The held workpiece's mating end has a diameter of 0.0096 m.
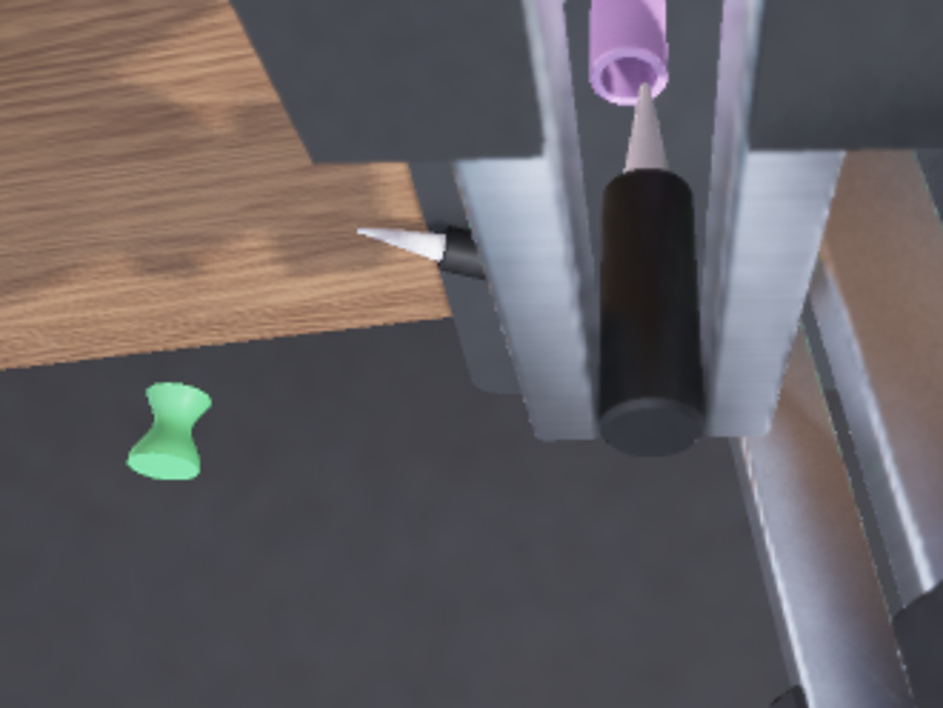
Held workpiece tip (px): (645, 87)
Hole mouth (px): (628, 78)
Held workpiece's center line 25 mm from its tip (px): (646, 180)
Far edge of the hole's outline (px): (629, 98)
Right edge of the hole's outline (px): (656, 77)
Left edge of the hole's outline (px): (600, 78)
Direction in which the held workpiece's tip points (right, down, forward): [0.00, -0.83, 0.56]
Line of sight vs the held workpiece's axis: 39 deg
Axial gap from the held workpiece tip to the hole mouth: 1.9 mm
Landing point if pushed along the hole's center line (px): (644, 79)
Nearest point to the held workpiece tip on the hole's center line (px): (628, 85)

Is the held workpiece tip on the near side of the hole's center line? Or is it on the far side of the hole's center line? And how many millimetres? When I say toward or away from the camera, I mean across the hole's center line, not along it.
Far side, 0.5 mm

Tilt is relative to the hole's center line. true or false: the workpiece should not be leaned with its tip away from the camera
true

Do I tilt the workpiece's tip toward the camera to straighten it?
Yes.
